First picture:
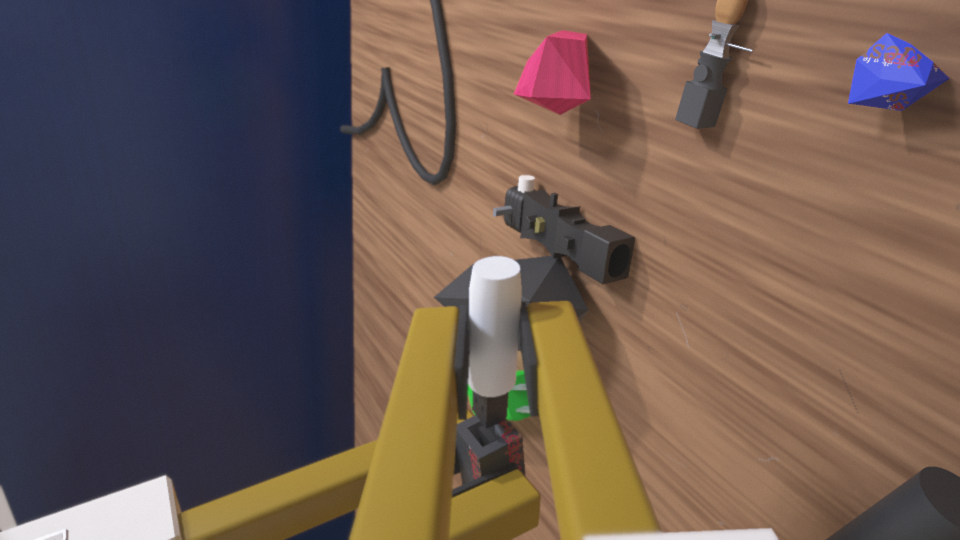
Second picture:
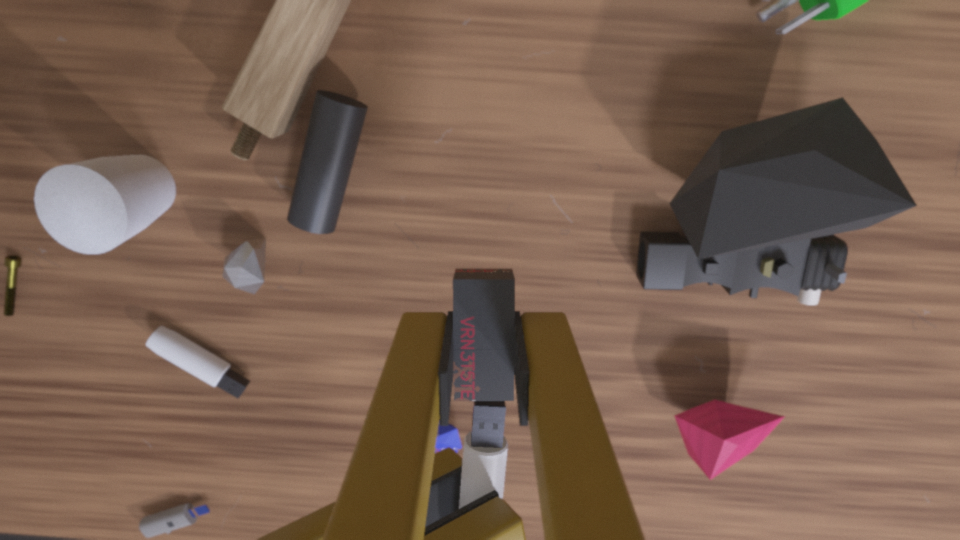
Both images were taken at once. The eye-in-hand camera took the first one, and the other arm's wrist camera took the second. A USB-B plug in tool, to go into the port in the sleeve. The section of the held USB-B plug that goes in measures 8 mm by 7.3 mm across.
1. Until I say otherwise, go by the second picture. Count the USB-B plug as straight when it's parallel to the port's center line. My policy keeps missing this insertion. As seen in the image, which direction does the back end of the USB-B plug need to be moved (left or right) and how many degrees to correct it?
Right, 4 degrees
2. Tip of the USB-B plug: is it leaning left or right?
Right.
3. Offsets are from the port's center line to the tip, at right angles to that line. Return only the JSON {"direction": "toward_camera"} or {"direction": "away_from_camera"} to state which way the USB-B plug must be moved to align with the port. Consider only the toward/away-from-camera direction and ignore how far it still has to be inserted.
{"direction": "toward_camera"}
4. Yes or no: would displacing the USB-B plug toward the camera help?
Yes
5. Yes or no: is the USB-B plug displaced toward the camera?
No
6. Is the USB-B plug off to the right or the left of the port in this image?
The right
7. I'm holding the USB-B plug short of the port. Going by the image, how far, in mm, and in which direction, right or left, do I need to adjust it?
1.5 mm, left
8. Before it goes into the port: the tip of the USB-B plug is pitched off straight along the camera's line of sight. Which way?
Toward the lens
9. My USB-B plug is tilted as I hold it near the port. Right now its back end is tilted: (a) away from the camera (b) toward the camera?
a
